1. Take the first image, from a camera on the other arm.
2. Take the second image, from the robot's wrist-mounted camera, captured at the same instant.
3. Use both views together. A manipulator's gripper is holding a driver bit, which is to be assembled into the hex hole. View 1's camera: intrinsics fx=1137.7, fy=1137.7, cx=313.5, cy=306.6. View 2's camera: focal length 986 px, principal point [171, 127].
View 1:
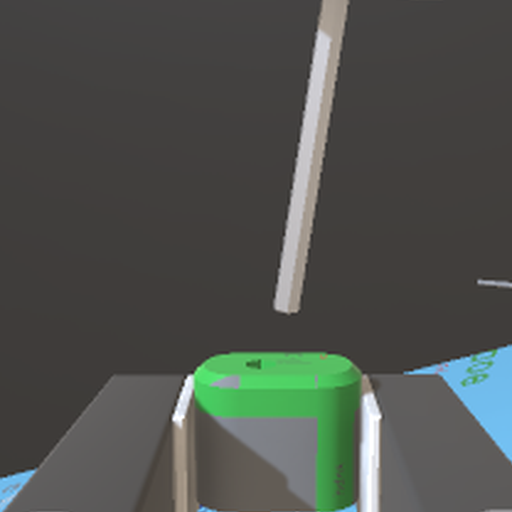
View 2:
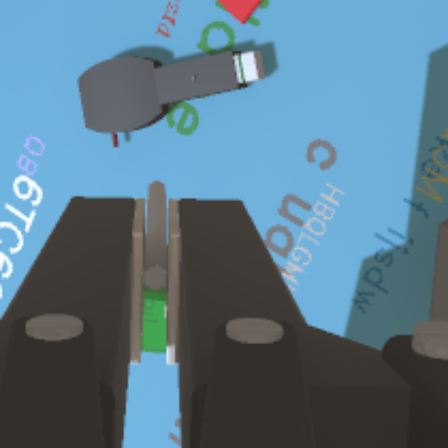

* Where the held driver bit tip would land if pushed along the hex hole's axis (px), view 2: [157, 189]
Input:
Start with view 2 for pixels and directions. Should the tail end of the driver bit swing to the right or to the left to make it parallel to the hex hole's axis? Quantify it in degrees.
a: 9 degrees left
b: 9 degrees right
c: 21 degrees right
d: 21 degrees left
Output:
a
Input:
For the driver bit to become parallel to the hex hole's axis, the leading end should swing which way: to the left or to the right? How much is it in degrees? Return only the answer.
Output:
9 degrees right
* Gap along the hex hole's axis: 0 mm
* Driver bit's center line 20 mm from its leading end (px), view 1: [308, 167]
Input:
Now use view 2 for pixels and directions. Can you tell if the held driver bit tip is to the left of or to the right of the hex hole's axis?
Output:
Right
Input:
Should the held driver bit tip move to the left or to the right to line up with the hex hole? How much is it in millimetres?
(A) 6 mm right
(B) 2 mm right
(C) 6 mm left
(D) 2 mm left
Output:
C
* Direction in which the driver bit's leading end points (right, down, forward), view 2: [-0.01, -0.15, 0.99]
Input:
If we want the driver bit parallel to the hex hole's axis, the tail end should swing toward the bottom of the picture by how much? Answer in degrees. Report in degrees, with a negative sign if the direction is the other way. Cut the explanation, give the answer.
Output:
-2
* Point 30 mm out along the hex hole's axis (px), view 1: [260, 100]
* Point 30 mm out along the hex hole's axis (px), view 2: [93, 378]
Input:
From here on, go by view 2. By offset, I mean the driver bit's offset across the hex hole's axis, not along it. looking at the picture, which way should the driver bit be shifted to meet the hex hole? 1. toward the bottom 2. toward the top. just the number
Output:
1
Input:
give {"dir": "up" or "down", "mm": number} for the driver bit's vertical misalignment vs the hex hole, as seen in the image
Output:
{"dir": "up", "mm": 26}
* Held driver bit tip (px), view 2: [157, 189]
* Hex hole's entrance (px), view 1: [261, 364]
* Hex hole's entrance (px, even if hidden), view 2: [127, 321]
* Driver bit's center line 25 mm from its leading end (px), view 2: [156, 222]
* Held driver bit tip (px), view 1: [285, 310]
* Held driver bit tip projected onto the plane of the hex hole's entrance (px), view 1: [285, 313]
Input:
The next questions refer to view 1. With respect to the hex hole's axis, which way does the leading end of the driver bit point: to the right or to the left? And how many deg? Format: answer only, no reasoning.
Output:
9 degrees left
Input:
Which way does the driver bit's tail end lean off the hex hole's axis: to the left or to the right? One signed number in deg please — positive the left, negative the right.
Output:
-9
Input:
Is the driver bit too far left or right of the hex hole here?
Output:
right
